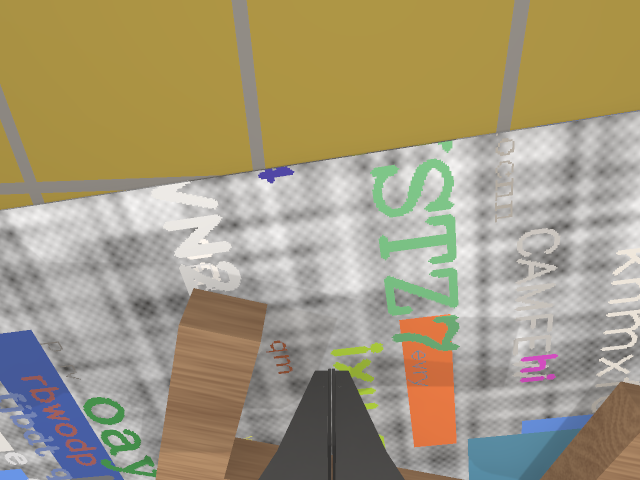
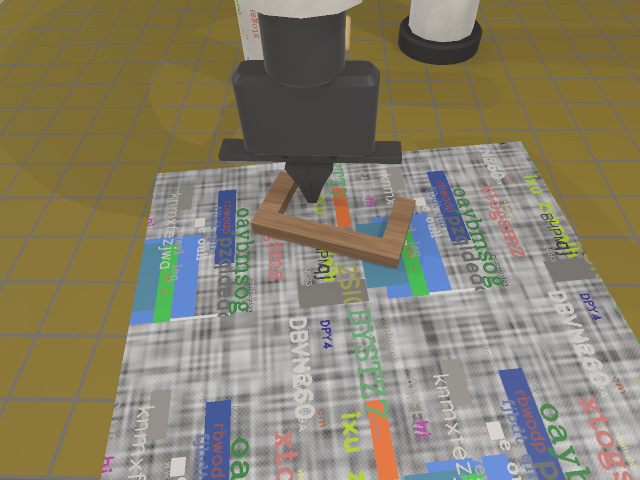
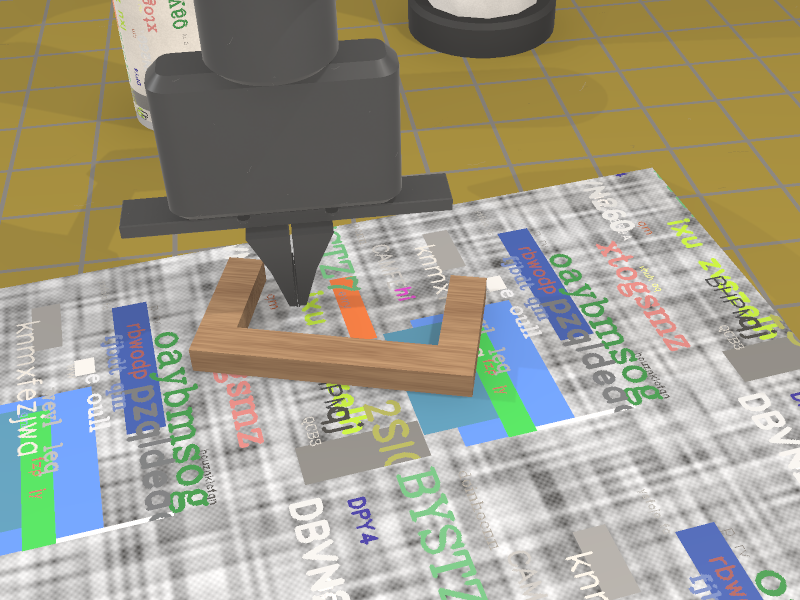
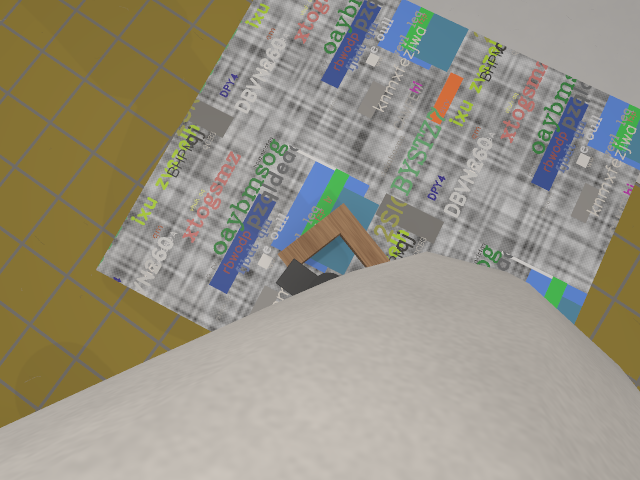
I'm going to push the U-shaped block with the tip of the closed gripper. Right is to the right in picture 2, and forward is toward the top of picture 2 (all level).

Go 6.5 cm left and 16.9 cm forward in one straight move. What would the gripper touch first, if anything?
The U-shaped block
